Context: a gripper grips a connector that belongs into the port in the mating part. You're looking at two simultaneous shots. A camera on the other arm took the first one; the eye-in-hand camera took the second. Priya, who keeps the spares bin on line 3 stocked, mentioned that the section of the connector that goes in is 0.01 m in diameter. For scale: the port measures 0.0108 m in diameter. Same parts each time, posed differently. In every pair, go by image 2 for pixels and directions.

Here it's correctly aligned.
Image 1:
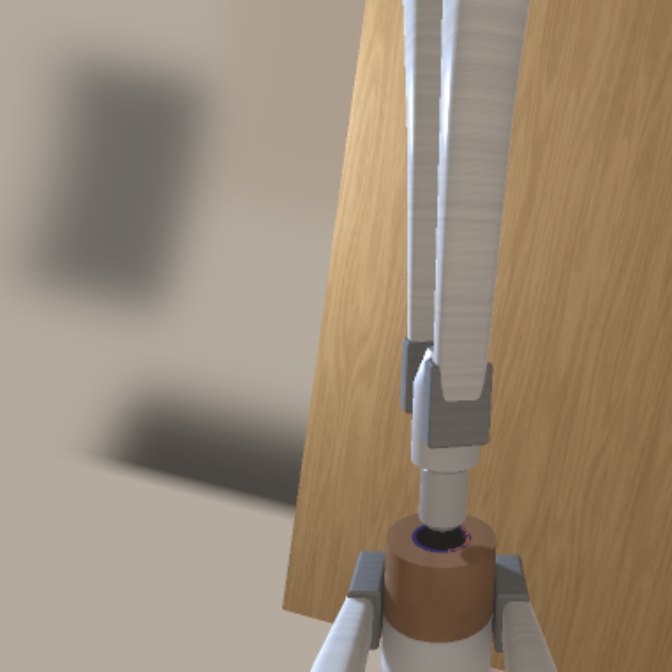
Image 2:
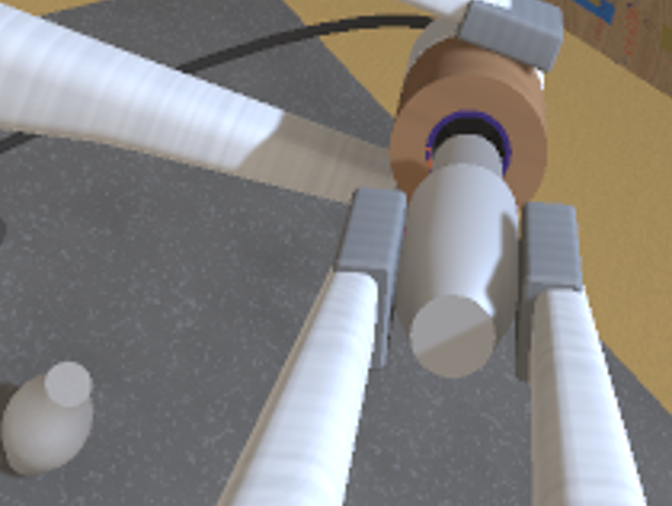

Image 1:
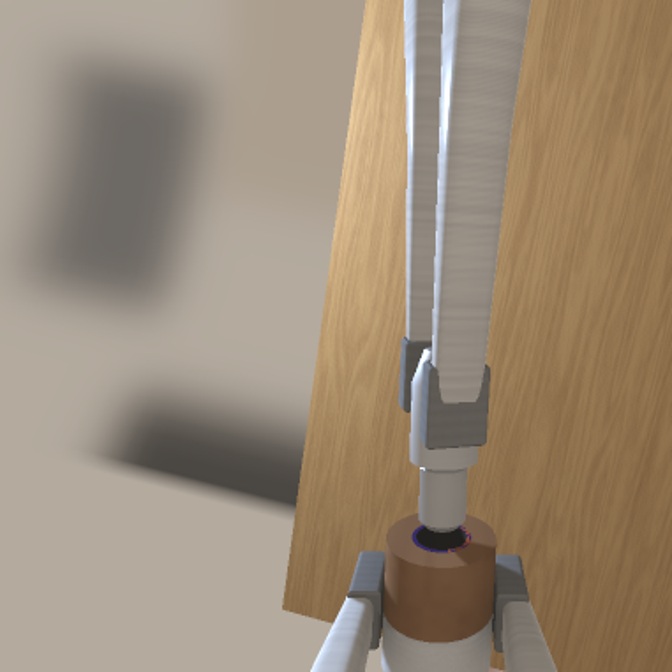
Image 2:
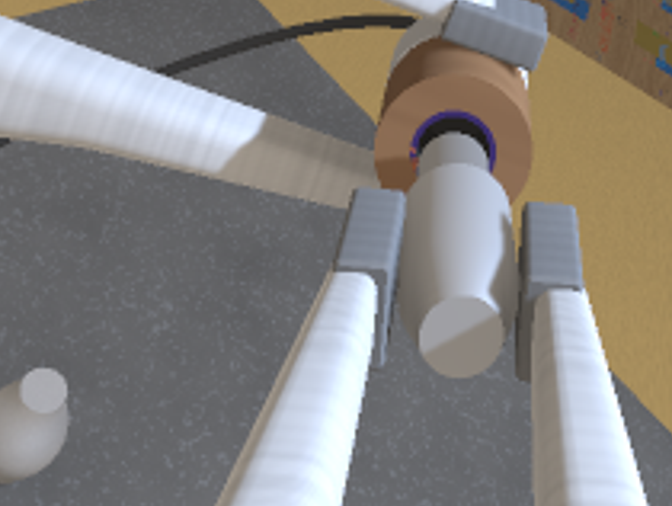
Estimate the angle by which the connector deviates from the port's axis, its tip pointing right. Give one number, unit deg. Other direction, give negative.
-3
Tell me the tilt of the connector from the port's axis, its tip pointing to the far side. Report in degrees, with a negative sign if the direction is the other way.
0
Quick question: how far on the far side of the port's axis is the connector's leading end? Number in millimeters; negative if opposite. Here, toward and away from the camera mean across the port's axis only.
0.0
